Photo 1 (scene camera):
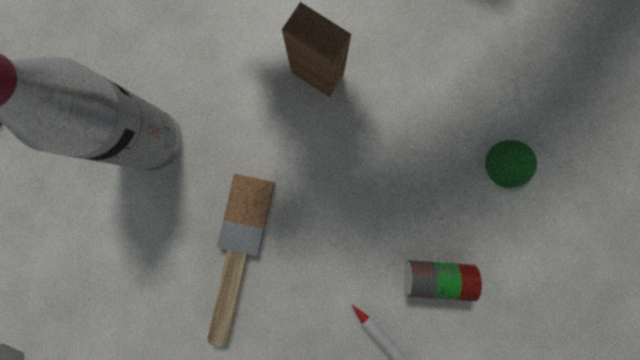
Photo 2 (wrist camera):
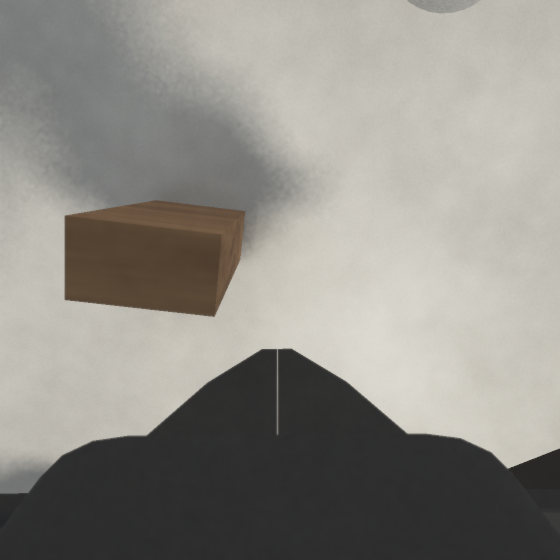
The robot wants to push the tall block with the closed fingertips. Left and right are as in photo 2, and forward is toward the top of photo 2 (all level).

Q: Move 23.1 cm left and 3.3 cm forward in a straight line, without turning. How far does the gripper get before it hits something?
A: All the way
